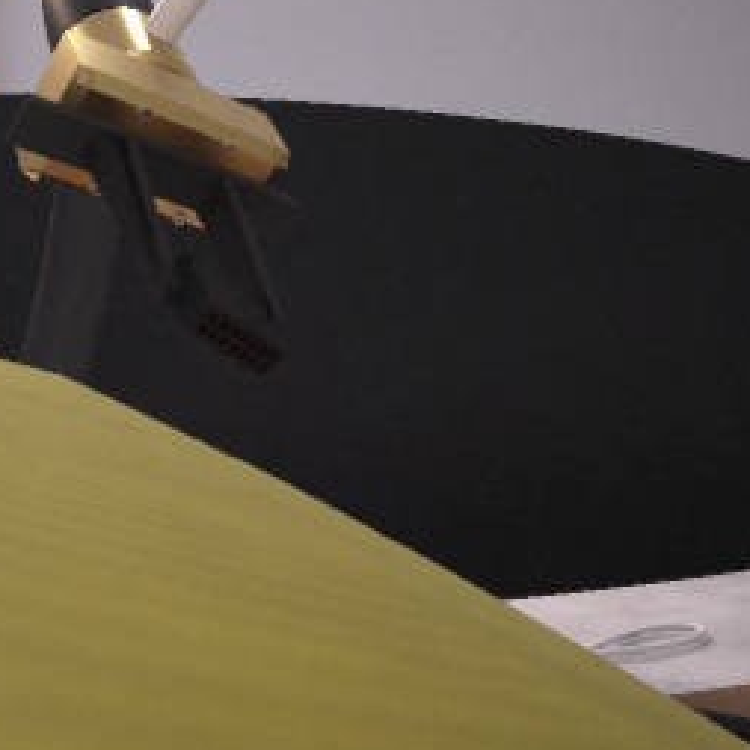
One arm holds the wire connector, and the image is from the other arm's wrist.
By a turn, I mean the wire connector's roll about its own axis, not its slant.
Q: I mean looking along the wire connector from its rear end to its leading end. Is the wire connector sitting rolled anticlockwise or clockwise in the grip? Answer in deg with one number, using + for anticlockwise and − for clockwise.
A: 13.1

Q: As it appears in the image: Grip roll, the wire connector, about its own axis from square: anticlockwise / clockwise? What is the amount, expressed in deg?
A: clockwise, 13.1°
